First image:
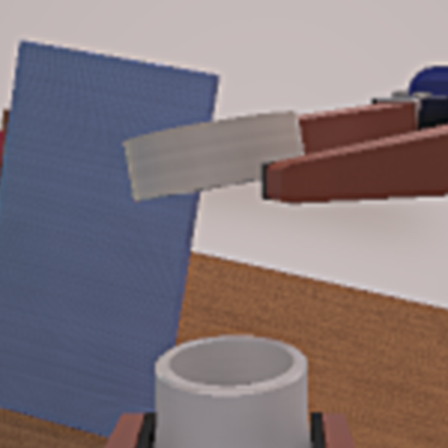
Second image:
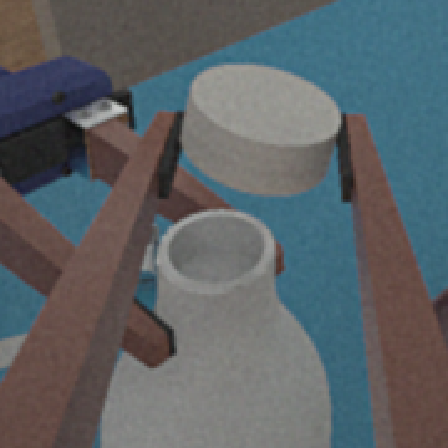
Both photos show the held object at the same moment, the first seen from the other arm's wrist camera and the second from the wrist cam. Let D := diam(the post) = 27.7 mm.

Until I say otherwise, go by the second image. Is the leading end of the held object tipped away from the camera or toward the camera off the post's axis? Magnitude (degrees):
0°
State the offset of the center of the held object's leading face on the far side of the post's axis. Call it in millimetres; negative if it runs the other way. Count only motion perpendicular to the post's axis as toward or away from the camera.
-7.1
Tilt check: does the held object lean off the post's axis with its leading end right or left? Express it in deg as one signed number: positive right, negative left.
-12
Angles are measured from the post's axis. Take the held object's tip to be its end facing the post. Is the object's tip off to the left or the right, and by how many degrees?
The left, 12°
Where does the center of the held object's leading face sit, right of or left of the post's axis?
right
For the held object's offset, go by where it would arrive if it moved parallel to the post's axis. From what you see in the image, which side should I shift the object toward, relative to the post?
The left
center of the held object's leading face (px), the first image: (221, 186)
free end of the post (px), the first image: (231, 361)
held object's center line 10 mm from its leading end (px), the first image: (212, 134)
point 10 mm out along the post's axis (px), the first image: (230, 307)
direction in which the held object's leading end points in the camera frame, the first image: [0.17, 0.98, 0.01]
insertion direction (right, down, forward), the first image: [0.01, 0.99, 0.15]
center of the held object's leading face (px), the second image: (255, 147)
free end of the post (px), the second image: (216, 246)
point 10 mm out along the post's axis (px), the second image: (216, 209)
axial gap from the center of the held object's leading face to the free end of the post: 30.3 mm
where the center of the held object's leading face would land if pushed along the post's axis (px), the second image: (254, 266)
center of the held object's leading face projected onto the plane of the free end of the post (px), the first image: (224, 339)
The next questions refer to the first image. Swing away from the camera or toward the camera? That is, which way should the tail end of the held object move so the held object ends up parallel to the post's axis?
toward
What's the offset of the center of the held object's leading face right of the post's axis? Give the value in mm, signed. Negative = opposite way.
-1.3
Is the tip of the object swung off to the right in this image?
Yes.
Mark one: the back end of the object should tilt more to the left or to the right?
right
